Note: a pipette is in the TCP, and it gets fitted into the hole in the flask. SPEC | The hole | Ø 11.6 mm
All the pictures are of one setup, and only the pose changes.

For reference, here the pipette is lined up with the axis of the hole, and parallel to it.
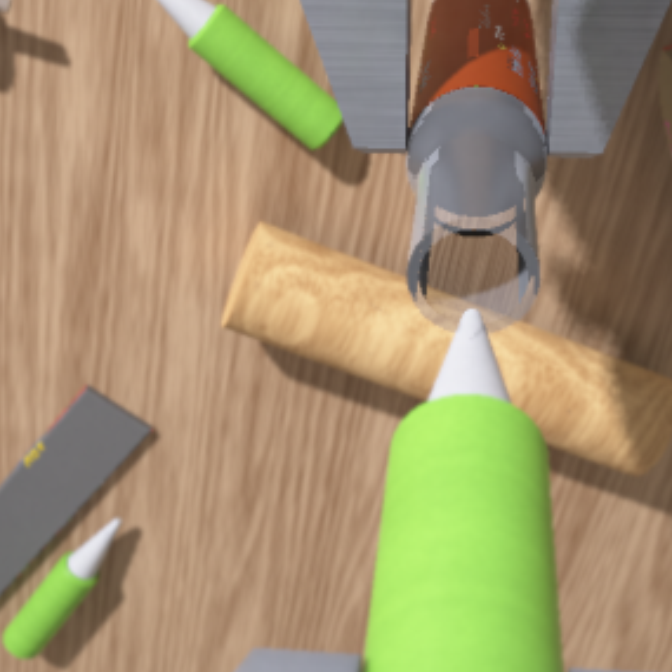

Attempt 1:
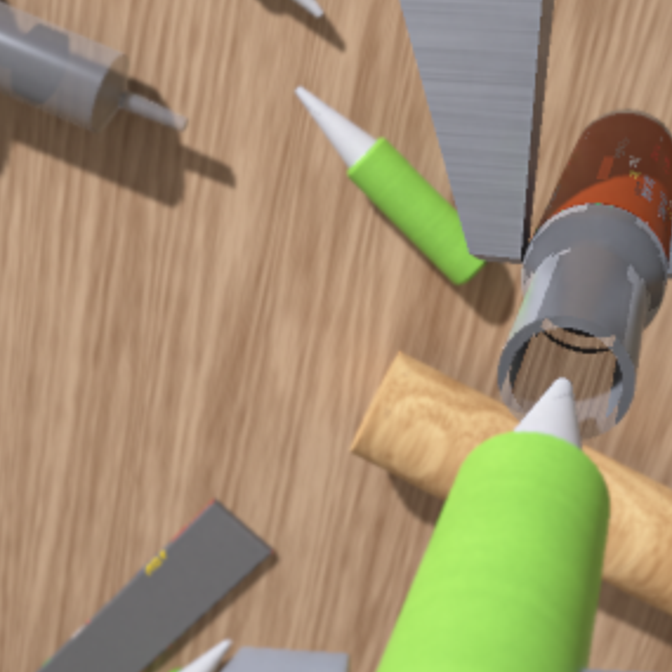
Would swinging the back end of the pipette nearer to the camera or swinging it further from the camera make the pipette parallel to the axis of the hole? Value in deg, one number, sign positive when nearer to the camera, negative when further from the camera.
0
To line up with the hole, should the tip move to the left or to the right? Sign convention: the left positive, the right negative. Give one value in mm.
0
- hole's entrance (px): [565, 379]

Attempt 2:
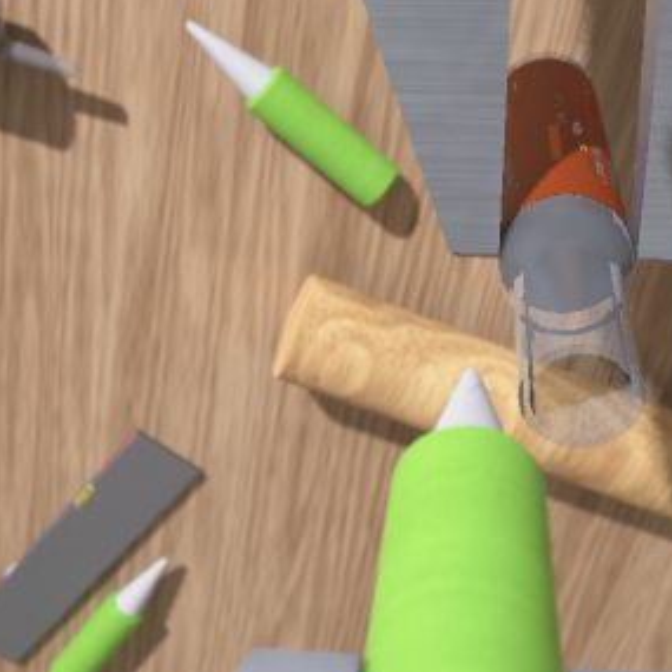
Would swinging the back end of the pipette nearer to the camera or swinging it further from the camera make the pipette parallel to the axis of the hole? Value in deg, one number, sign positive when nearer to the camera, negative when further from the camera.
-8
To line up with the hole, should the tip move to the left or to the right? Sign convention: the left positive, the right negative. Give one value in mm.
-12
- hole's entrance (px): [581, 397]

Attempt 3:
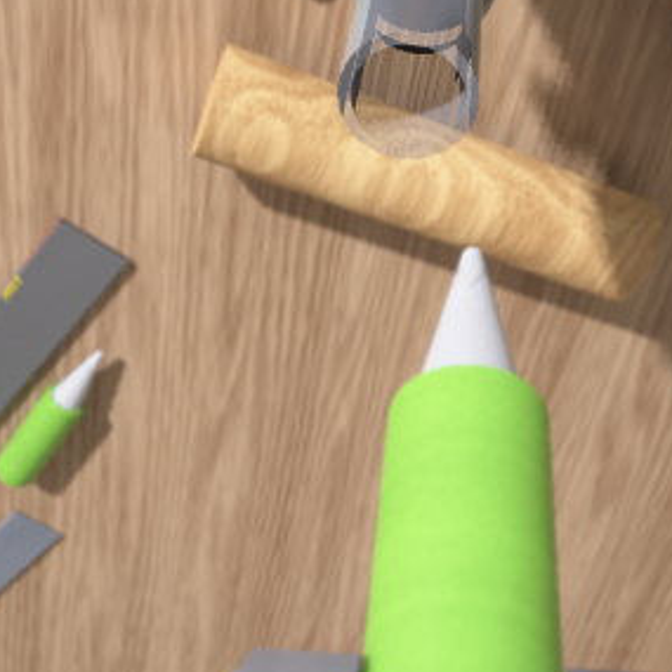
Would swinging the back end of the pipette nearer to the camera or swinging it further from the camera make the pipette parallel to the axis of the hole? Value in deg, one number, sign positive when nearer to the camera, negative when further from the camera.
0
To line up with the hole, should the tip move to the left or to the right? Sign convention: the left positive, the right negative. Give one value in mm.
8
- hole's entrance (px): [407, 97]

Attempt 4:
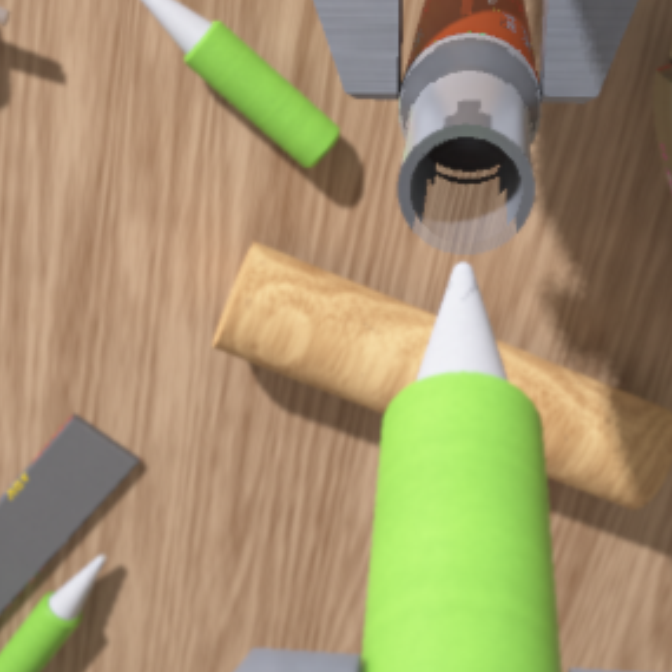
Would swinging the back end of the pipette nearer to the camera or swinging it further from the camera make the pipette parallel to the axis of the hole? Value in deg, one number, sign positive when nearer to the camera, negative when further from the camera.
11
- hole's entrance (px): [465, 191]

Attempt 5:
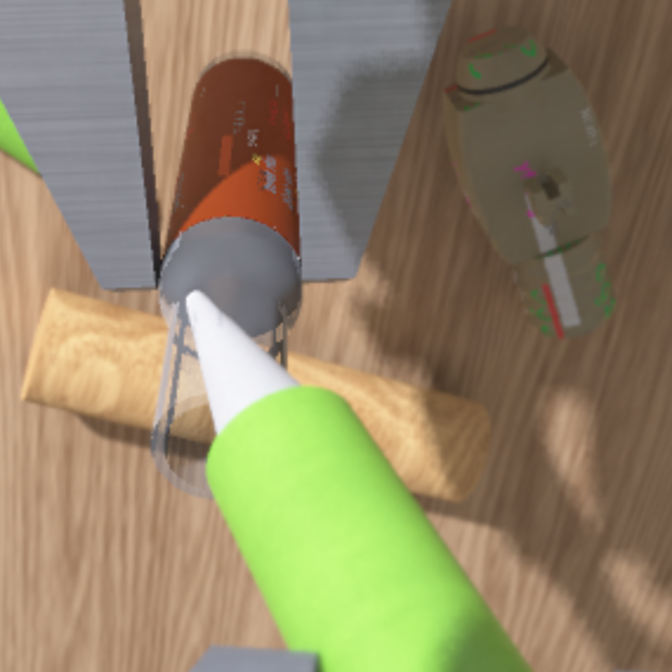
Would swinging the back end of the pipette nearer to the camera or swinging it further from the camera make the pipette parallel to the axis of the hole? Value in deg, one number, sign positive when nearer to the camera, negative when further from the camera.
1
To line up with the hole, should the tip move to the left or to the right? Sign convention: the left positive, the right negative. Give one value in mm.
-4
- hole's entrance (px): [219, 448]
